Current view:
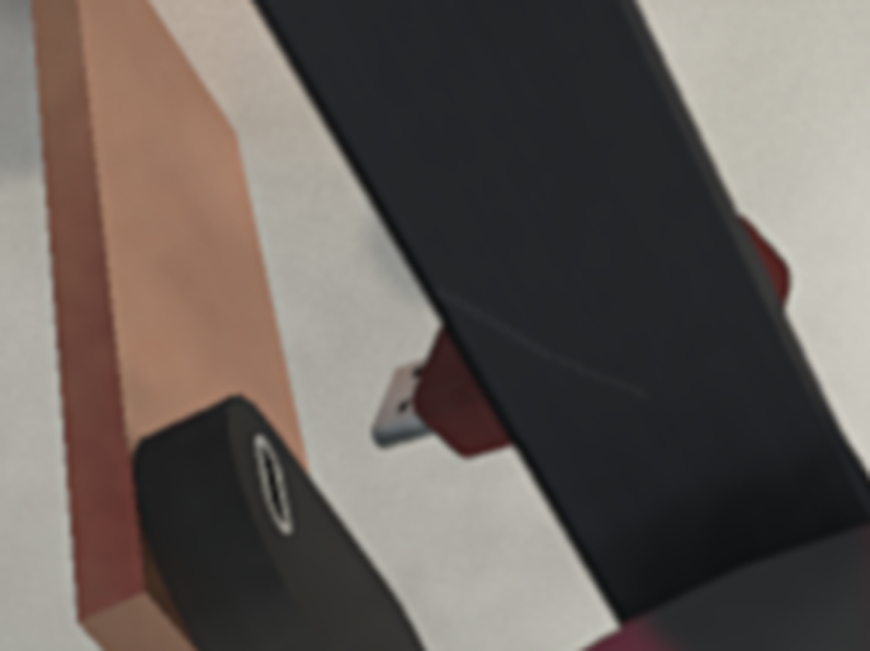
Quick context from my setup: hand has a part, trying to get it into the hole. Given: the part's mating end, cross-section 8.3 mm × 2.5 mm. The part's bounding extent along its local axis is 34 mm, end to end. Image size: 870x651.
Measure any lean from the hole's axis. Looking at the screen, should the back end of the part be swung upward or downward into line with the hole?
upward
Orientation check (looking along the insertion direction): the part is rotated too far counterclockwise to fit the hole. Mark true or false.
False
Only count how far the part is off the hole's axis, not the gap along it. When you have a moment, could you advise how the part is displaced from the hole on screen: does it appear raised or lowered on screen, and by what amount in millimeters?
Raised, 1.6 mm
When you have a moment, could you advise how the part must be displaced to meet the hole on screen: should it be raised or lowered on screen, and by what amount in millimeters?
Lowered, 1.6 mm
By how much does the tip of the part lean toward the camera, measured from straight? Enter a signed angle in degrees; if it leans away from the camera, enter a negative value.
-33°
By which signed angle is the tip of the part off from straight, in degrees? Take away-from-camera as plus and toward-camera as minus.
+33°
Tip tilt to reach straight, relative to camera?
33° toward the camera.
